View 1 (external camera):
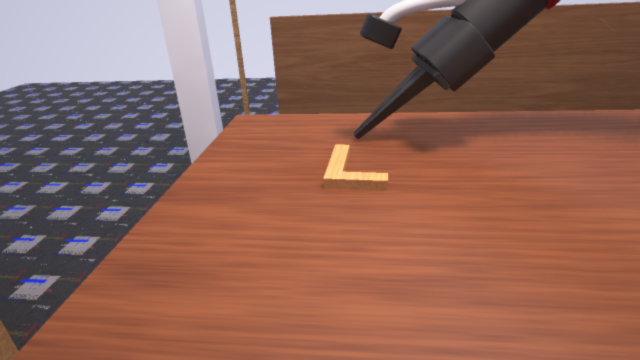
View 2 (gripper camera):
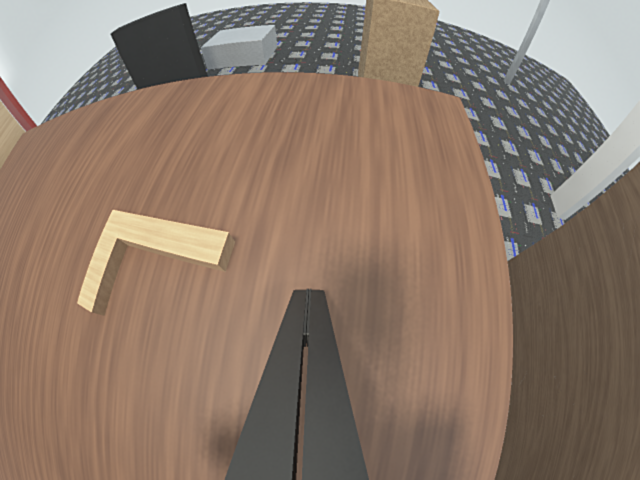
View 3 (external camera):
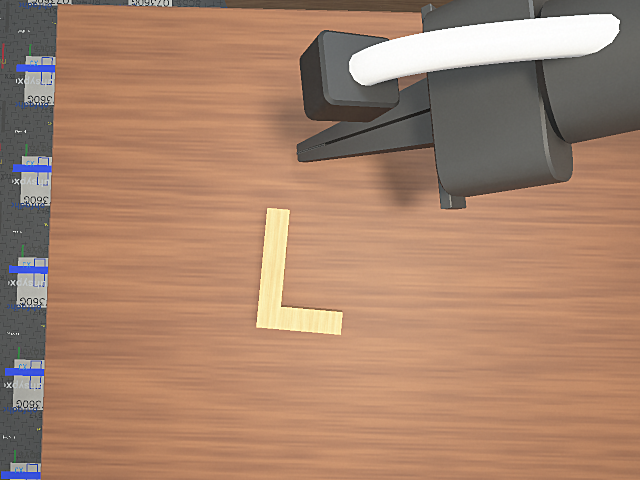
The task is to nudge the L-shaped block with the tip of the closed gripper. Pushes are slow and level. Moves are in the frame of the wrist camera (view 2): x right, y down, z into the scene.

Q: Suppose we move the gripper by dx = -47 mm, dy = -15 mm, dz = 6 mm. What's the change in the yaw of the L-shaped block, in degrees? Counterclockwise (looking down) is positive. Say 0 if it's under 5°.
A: 0

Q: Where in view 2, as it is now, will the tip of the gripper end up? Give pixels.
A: (207, 256)
